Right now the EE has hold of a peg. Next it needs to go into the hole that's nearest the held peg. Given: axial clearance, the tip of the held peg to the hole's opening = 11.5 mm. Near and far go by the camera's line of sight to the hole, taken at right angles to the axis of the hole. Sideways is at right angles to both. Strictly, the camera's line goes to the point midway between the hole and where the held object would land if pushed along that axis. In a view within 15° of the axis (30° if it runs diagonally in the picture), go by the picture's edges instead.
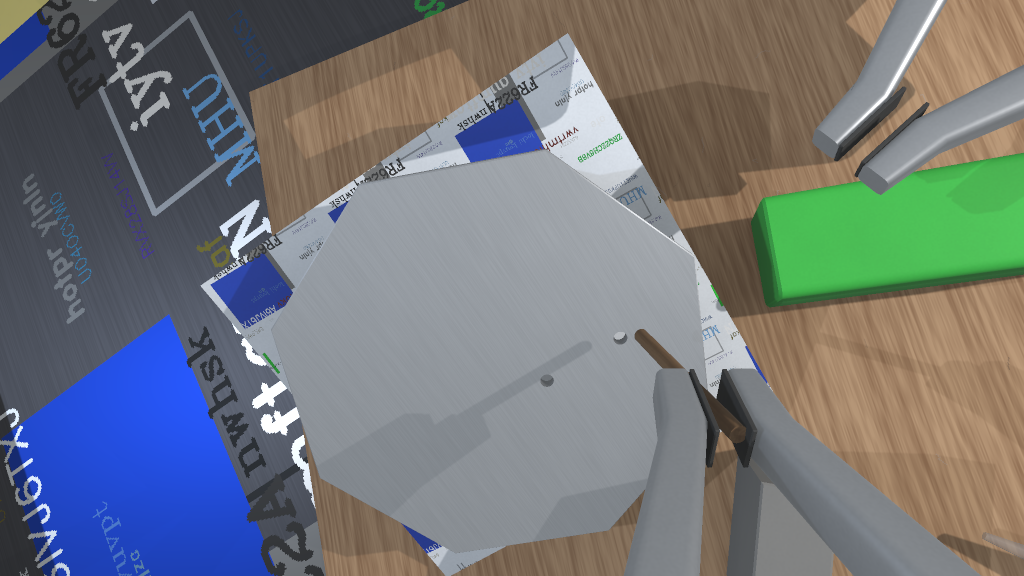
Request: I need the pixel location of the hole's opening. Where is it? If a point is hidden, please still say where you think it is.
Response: (620, 338)

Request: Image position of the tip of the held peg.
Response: (640, 335)

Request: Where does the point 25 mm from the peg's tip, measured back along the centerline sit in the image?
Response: (677, 372)

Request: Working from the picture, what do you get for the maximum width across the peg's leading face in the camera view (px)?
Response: 14

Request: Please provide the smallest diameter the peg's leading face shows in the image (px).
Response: 12

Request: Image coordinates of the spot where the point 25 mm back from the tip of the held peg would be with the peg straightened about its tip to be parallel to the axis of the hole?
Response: (660, 372)

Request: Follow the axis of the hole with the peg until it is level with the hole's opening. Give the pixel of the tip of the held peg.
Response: (633, 321)

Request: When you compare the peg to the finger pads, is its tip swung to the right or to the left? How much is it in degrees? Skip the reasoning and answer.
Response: 10° left

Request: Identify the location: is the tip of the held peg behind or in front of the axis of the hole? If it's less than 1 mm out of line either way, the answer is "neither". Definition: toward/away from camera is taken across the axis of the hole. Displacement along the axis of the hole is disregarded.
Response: in front

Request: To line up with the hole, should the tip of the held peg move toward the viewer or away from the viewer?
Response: away

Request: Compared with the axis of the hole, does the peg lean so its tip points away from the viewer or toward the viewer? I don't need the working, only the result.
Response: toward

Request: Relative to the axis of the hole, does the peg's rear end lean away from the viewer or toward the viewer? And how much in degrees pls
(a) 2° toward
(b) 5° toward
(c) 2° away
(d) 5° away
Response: d
